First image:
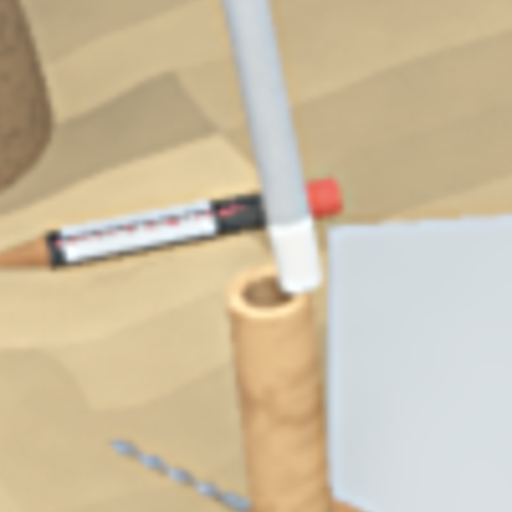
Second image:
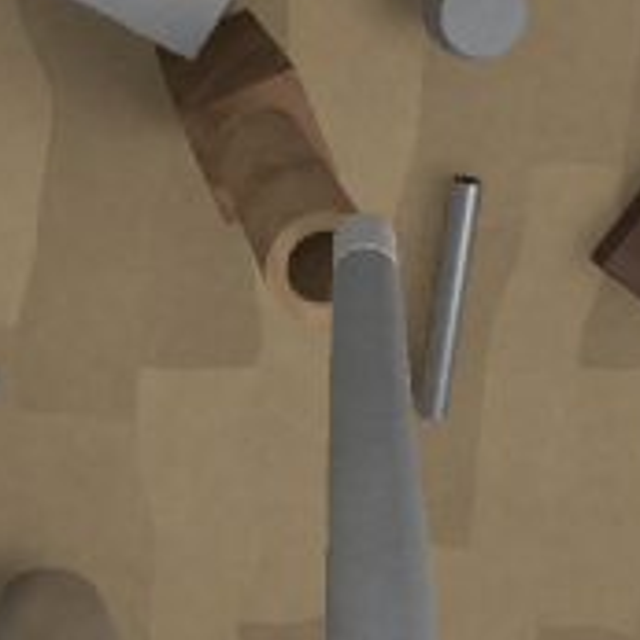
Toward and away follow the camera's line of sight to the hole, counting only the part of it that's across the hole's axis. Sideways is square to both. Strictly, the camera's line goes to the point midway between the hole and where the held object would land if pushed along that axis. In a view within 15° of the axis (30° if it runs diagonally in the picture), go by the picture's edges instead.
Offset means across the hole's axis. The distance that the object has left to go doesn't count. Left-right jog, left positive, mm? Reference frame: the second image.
6 mm
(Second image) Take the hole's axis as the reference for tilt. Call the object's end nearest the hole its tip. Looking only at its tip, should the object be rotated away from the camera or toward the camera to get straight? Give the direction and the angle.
Toward the camera, 6°
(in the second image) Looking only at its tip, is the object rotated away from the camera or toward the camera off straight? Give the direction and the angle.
Away from the camera, 6°
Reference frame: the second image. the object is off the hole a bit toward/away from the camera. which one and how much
toward, 2 mm
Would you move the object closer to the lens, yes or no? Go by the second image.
No
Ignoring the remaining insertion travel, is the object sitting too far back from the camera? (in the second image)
No.
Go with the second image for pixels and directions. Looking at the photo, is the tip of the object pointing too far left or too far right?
It's pointing too far right.
